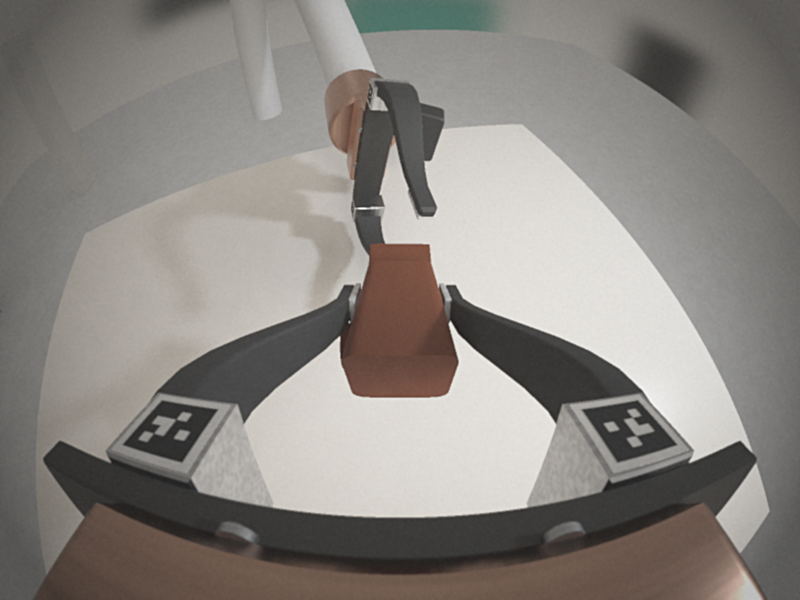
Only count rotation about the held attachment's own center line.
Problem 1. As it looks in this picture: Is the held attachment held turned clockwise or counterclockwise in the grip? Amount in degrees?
0.0°
